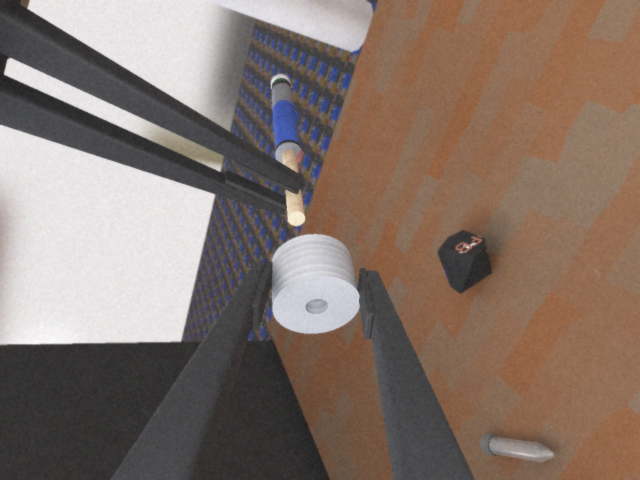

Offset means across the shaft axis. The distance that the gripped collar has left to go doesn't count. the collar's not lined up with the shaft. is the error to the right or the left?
to the right
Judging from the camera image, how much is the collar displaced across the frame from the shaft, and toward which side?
3 mm toward the right
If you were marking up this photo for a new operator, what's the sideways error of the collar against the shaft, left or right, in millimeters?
Right, 3 mm
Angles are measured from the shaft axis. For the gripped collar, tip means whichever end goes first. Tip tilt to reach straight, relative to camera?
5° away from the camera.
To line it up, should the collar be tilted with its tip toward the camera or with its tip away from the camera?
Tilt it 5° with its tip away from the camera.
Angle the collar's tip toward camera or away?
away
